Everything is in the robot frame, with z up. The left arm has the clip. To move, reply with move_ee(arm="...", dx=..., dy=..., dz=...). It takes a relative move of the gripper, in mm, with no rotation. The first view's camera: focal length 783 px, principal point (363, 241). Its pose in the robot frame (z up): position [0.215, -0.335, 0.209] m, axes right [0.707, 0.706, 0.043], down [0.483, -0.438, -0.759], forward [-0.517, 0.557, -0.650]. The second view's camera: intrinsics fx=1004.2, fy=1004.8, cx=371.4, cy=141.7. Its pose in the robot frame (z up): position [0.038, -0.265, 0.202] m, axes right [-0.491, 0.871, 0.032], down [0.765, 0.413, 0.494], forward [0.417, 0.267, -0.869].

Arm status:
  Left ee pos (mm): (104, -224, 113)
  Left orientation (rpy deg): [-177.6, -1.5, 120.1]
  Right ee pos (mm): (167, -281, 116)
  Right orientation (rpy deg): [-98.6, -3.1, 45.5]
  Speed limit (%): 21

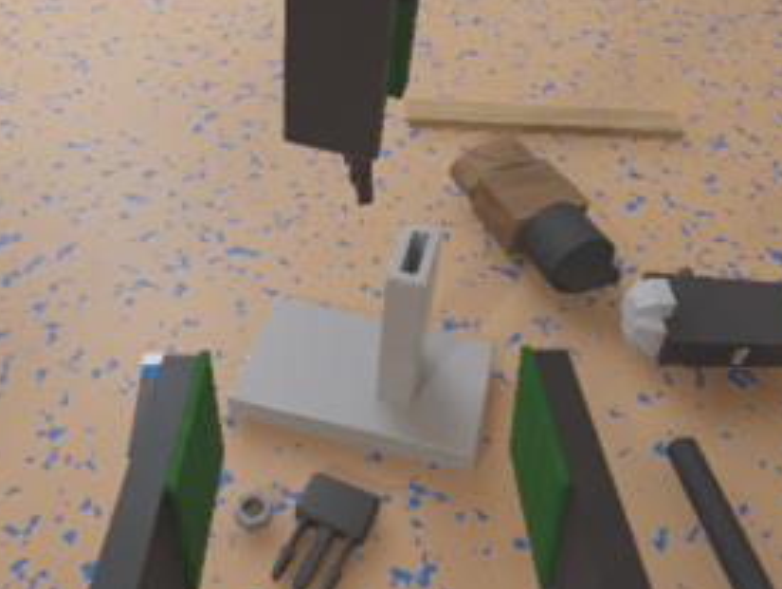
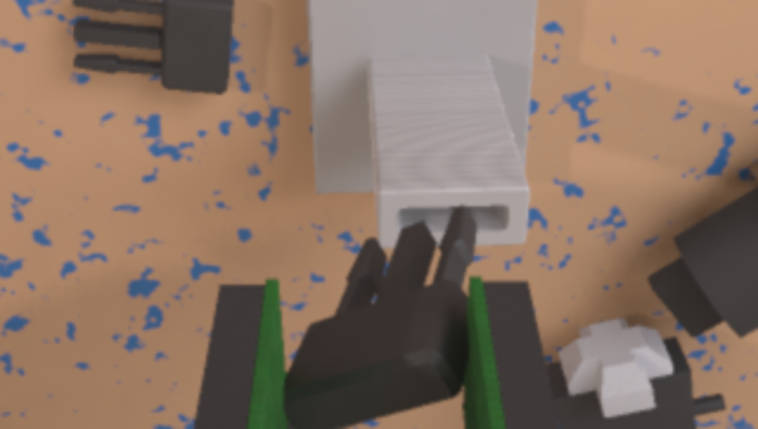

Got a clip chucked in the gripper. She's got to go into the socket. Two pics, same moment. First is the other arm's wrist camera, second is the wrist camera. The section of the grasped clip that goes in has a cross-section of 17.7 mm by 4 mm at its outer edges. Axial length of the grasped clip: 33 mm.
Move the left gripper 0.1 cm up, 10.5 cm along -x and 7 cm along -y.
move_ee(arm="left", dx=-105, dy=-70, dz=1)
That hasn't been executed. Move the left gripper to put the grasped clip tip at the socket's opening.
move_ee(arm="left", dx=10, dy=15, dz=-26)
